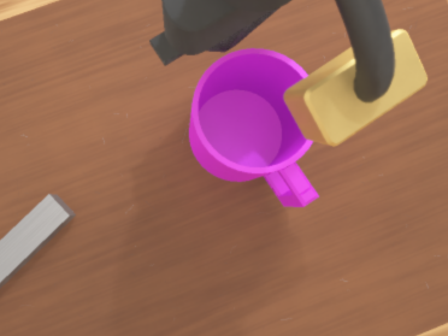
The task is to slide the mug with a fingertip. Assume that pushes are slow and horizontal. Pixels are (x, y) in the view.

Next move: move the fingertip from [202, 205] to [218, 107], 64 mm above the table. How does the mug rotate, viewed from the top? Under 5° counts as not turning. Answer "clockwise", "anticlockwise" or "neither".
clockwise
